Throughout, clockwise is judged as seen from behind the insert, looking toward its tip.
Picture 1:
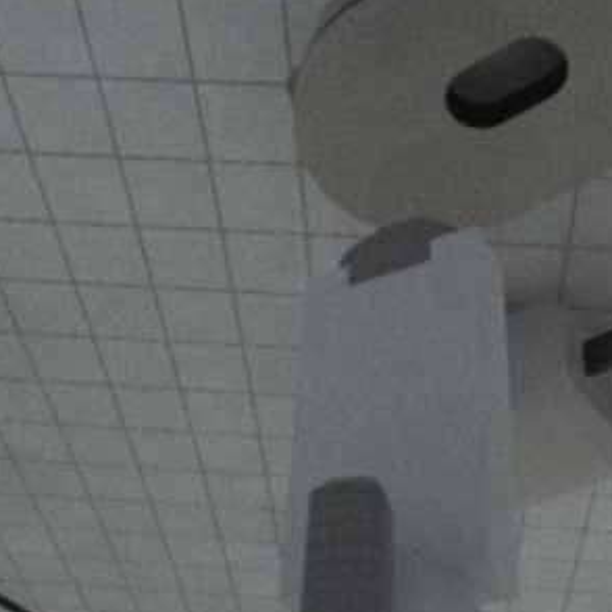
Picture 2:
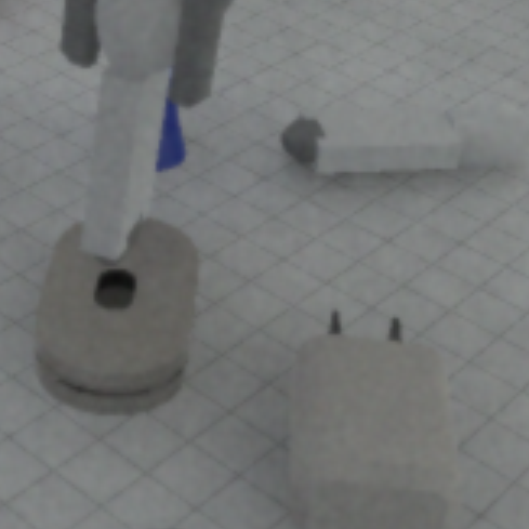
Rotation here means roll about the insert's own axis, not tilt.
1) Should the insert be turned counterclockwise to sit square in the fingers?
No
